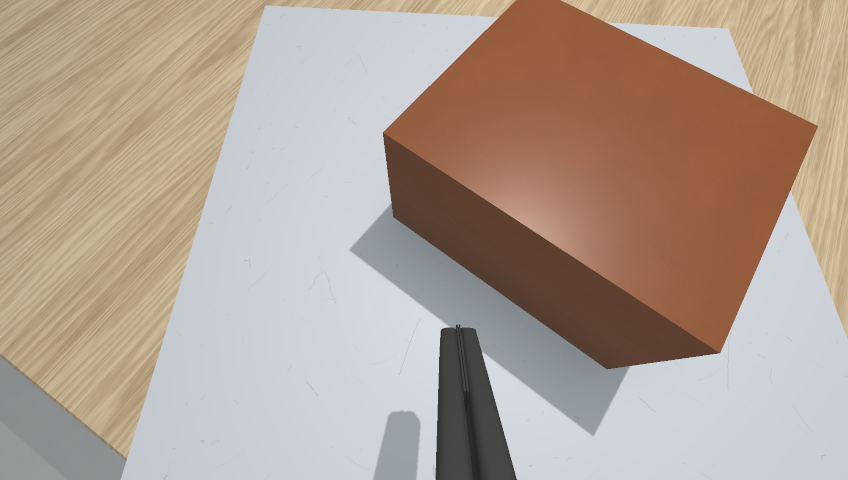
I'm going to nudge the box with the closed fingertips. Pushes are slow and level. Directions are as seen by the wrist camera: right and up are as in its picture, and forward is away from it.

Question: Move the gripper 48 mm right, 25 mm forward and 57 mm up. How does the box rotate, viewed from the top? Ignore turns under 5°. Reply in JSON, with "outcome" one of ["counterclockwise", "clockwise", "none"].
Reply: {"outcome": "none"}

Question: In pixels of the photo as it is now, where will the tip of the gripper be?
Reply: (567, 184)

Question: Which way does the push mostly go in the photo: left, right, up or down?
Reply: up

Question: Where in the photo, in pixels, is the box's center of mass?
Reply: (569, 179)

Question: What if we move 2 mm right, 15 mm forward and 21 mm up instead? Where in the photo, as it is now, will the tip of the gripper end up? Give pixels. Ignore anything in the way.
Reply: (459, 274)

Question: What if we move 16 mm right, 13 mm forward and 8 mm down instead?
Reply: (496, 351)

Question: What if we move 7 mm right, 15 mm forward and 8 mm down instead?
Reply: (472, 349)

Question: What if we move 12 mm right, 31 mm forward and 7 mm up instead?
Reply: (478, 304)

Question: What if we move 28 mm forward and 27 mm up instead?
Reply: (450, 257)

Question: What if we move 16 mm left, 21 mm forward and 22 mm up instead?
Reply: (412, 271)

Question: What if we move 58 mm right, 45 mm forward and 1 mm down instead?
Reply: (571, 315)
